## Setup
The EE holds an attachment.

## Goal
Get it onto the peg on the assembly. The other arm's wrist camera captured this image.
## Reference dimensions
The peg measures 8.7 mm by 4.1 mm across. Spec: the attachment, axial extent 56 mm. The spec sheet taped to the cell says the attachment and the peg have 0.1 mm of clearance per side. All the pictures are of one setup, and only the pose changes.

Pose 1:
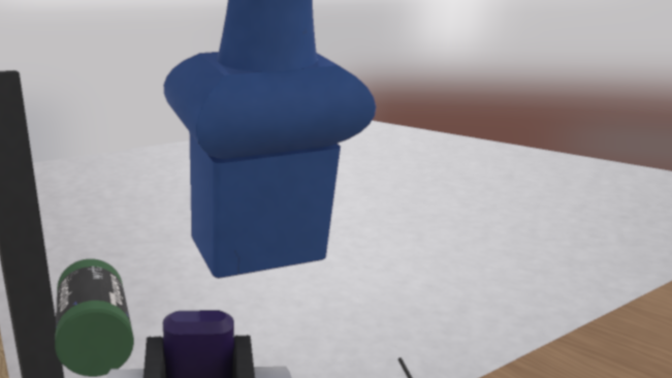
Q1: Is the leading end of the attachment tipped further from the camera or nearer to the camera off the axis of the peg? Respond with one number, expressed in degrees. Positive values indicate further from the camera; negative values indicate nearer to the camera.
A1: -2
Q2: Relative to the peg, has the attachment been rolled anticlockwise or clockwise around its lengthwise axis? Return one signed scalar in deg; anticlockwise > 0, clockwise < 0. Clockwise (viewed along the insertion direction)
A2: 16
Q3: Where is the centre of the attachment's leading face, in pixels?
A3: (257, 248)
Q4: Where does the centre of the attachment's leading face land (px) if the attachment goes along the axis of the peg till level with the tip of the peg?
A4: (256, 250)
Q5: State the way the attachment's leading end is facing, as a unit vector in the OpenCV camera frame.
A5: [-0.01, 0.82, 0.57]

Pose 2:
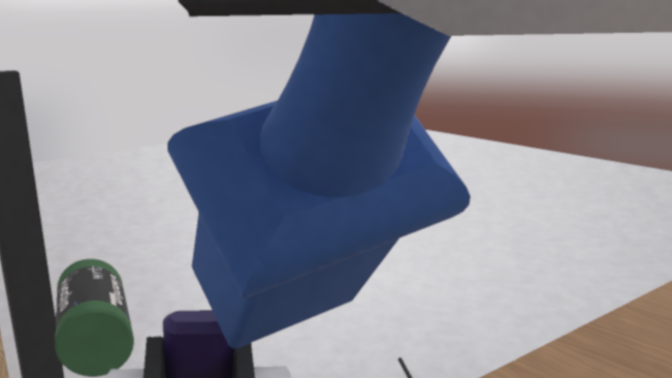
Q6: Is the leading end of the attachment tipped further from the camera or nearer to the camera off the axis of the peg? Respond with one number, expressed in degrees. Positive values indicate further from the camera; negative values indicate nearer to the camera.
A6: 27
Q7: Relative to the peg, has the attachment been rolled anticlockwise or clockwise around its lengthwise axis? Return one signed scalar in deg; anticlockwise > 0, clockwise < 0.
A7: 24
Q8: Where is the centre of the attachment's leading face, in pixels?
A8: (272, 281)
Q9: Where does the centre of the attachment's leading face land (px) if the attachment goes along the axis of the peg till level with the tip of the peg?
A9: (269, 315)
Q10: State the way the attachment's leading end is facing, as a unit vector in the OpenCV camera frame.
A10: [-0.10, 0.44, 0.89]
